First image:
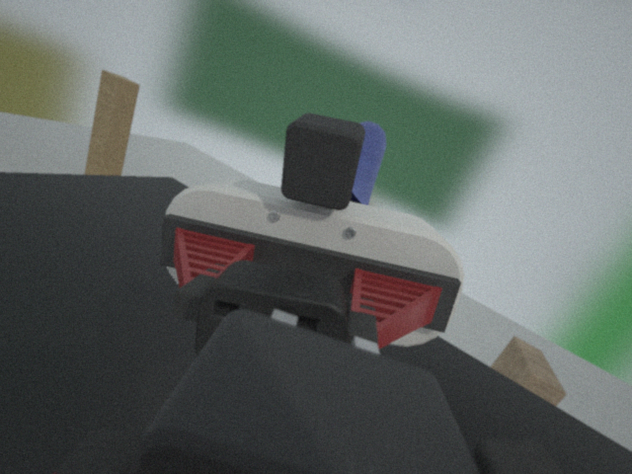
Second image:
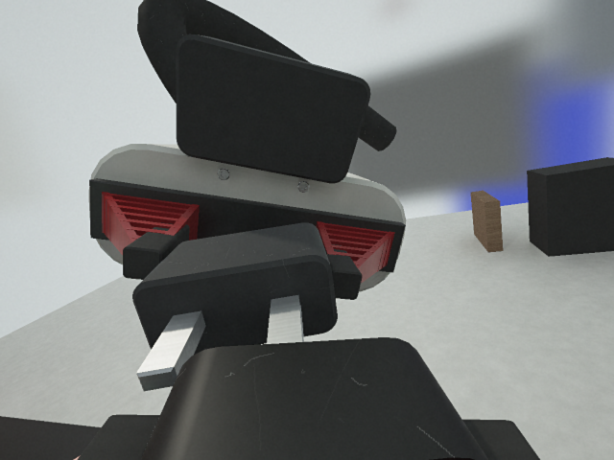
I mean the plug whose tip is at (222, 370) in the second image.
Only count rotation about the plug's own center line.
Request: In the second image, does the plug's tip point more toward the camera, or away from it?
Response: Toward
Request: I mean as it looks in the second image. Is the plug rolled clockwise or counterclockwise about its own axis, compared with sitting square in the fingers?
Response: Counterclockwise
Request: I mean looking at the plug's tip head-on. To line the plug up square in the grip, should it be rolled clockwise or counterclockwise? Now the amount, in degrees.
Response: Clockwise, 18 degrees
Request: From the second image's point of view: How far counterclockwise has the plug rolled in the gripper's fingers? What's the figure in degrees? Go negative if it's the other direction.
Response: +18
